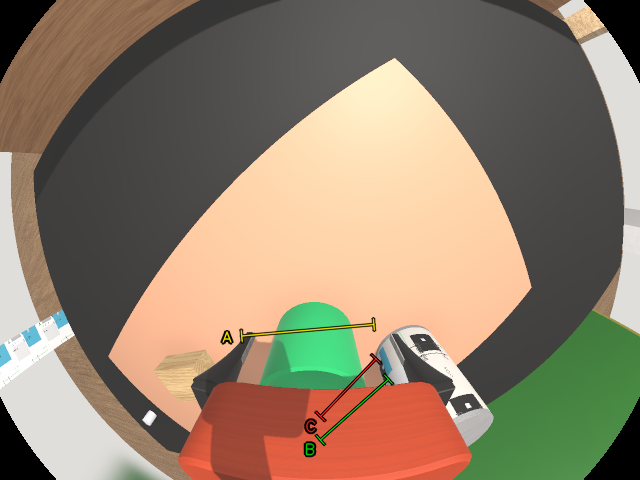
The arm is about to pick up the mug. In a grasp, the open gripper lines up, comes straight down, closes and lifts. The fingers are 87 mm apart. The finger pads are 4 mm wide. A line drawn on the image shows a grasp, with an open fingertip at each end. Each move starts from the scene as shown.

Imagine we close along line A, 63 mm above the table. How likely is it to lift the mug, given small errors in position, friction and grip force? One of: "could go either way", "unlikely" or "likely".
unlikely

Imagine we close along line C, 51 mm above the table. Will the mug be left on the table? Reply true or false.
true
